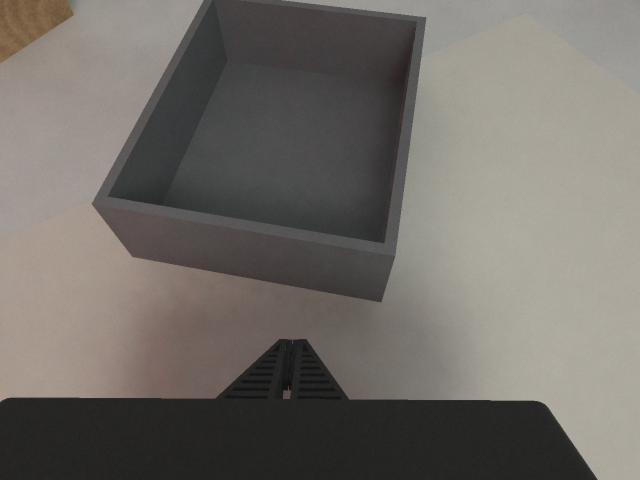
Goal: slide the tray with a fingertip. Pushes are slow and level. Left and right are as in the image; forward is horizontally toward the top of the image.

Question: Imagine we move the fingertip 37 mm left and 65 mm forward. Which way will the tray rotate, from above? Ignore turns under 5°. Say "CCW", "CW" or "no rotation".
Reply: CW

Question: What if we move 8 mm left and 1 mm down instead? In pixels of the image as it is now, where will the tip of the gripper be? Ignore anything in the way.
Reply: (270, 344)

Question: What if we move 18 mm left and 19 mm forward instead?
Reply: (244, 294)

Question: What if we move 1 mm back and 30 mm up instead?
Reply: (287, 316)
